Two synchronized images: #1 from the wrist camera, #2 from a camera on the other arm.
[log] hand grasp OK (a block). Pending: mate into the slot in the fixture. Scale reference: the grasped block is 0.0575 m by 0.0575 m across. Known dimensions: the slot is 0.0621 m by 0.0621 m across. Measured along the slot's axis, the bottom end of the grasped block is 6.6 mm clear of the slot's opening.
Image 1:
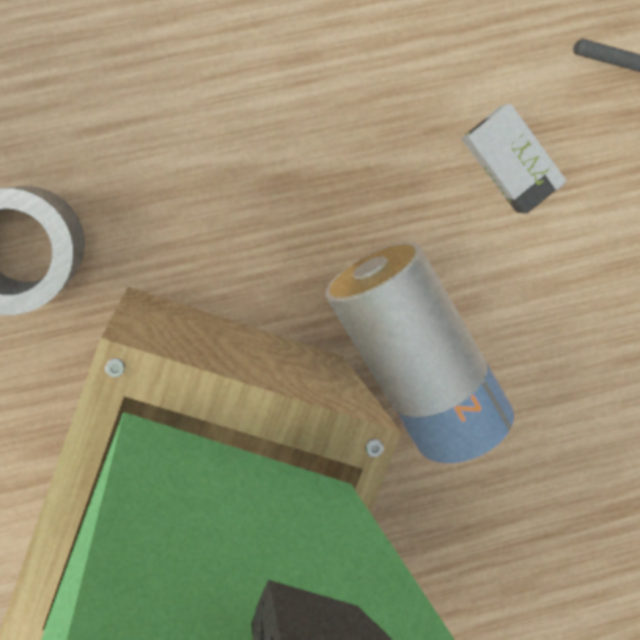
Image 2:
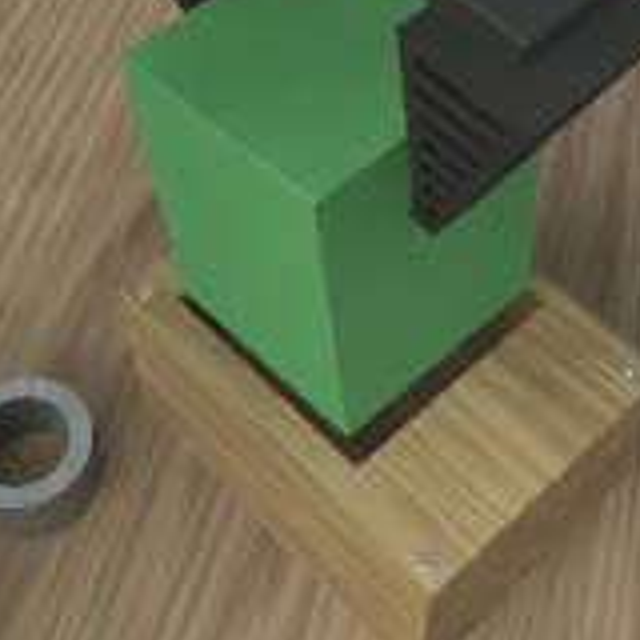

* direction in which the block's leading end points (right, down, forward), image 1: [-0.12, 0.01, 0.99]
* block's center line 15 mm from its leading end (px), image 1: (201, 609)
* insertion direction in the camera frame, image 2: [0.04, 0.60, 0.80]
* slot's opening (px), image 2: (359, 300)
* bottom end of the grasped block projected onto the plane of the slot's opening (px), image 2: (354, 304)
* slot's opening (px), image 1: (204, 548)
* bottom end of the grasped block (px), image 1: (198, 565)
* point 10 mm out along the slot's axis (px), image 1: (204, 578)

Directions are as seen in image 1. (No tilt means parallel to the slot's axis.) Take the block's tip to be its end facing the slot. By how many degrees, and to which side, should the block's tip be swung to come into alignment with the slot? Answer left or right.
2 degrees, right

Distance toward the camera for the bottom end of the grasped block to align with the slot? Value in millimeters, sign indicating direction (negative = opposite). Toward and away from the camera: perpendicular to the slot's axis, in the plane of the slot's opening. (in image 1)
-0.6
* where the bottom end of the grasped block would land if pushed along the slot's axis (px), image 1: (198, 546)
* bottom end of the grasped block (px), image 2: (354, 289)

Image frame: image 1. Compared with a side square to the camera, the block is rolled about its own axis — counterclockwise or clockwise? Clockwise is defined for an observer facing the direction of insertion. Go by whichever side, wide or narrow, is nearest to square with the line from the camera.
clockwise
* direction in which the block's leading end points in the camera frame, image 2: [0.11, 0.65, 0.75]
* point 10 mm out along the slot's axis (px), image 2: (359, 277)

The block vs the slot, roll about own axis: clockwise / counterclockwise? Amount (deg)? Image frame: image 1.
1 degree clockwise
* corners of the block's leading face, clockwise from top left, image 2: (184, 292), (359, 164), (530, 286), (348, 438)
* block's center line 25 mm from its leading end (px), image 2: (346, 218)

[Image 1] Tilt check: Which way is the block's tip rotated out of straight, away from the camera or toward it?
The tip is rotated 6° away from the camera.

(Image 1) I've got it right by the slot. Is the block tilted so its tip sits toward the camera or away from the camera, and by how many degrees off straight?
Tip away from the camera, 6°
